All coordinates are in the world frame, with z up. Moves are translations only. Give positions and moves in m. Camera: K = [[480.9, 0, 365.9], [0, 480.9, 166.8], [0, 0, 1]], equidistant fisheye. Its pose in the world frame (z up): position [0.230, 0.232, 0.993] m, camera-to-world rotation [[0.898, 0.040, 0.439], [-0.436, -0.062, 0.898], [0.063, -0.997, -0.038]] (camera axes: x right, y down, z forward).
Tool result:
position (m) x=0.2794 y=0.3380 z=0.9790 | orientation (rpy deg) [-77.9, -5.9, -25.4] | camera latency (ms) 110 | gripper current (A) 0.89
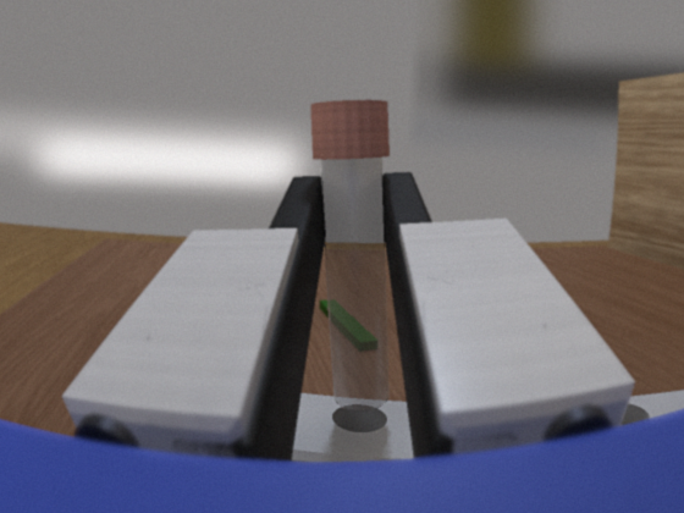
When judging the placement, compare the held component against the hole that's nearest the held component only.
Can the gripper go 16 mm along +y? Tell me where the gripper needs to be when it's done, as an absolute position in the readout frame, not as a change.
x=0.2794 y=0.3540 z=0.9790
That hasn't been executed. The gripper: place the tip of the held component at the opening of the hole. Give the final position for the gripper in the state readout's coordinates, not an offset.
x=0.2800 y=0.3396 z=0.9719
